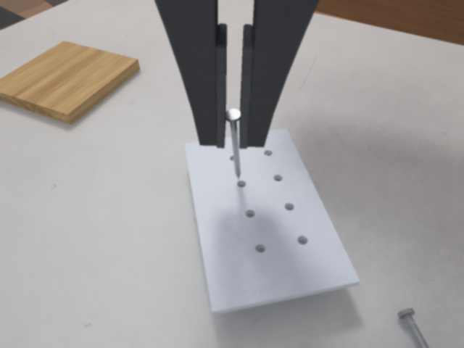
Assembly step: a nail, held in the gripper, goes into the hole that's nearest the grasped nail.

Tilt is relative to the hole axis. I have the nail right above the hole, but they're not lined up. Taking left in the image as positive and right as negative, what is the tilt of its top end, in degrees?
3°
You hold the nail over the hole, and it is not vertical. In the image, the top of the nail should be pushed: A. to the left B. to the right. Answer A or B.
B
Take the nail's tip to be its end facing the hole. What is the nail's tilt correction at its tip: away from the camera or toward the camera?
The tip needs 4° toward the camera.
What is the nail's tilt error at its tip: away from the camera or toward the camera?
The tip is off by 4° away from the camera.
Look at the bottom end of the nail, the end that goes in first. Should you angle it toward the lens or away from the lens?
toward
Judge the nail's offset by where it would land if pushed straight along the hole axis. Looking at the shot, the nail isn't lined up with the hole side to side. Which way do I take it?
Right
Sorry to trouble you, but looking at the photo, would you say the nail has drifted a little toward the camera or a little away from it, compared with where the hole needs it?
away
